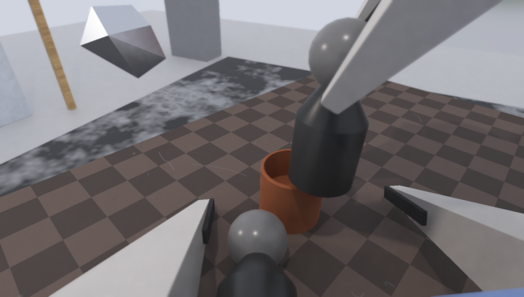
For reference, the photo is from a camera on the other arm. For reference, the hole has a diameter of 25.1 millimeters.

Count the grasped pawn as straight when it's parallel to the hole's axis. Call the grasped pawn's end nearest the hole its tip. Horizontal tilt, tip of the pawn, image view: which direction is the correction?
Right
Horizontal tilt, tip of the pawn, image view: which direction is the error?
Left
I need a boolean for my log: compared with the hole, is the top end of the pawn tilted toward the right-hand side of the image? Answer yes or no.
yes
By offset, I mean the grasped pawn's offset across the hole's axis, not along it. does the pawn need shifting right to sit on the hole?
no
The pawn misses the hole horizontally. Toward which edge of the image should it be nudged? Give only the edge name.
left
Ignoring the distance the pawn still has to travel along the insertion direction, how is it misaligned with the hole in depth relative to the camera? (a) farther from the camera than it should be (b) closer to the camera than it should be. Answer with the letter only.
b
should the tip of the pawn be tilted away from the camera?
yes
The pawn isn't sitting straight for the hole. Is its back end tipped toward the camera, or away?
Away
